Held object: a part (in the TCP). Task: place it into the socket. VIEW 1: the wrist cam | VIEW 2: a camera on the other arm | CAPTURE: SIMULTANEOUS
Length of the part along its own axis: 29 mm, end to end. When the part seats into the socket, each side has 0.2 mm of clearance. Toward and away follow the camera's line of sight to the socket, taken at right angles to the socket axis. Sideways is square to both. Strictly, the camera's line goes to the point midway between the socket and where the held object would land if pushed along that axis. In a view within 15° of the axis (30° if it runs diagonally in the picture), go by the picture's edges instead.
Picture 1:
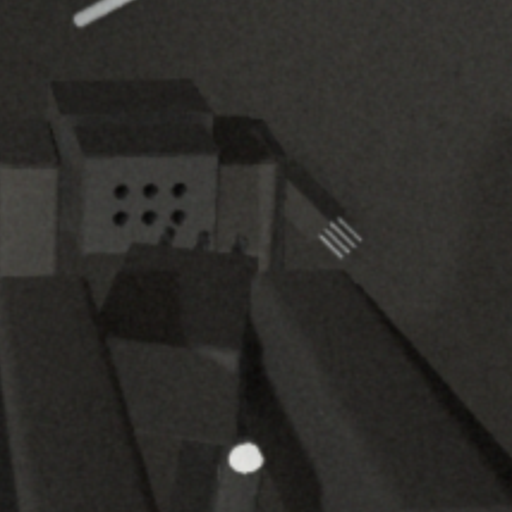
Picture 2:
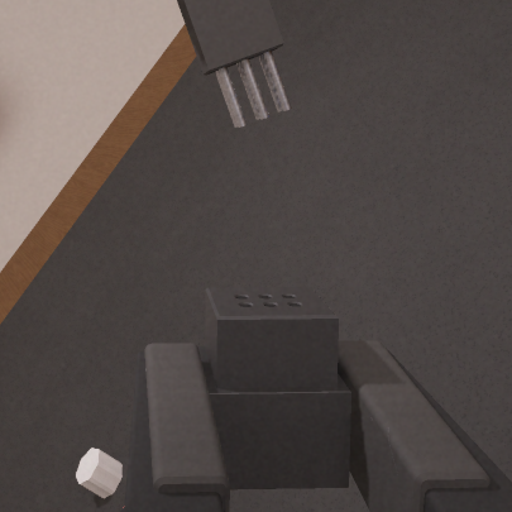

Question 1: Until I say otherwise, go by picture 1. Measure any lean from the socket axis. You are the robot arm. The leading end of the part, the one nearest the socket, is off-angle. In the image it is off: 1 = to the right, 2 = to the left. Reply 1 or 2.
1
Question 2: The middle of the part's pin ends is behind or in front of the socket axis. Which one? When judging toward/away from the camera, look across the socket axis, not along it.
In front
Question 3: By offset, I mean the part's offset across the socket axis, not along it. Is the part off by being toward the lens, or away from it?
Toward the lens, 5.5 mm.
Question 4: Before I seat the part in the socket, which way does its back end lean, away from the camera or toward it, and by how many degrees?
Toward the camera, by 13 degrees.
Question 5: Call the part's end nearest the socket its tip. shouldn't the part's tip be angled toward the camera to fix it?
yes
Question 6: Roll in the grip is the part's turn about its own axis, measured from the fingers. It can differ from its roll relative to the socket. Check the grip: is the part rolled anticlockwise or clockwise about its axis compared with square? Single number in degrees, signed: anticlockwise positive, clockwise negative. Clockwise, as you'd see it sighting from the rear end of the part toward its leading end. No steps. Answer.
-1
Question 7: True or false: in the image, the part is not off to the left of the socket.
True
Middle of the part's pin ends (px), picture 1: [204, 253]
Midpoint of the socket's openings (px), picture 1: [150, 204]
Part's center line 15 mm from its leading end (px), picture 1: [185, 314]
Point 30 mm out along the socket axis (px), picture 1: [208, 329]
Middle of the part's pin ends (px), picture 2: [262, 118]
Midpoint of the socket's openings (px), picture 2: [267, 300]
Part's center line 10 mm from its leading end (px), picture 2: [240, 55]
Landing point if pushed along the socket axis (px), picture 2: [260, 286]
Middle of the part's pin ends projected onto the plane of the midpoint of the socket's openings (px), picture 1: [153, 156]
